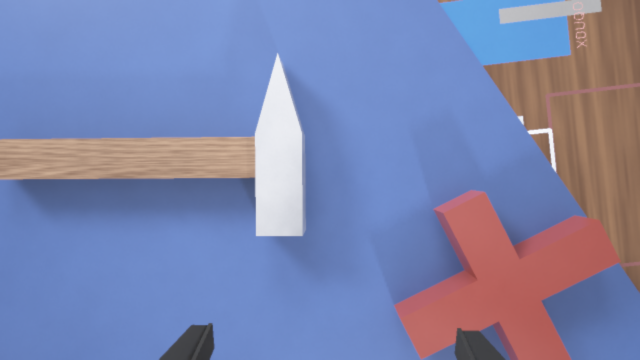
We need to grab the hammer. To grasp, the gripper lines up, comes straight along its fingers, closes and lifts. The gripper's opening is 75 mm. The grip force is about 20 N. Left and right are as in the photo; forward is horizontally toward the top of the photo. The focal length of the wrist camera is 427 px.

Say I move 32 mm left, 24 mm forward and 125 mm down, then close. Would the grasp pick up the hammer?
Yes.

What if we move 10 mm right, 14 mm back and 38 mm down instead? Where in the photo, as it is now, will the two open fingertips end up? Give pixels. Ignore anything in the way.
(265, 333) and (453, 337)

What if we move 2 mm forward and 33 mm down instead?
(238, 296) and (431, 300)

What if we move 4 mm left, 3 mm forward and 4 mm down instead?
(205, 319) and (439, 324)
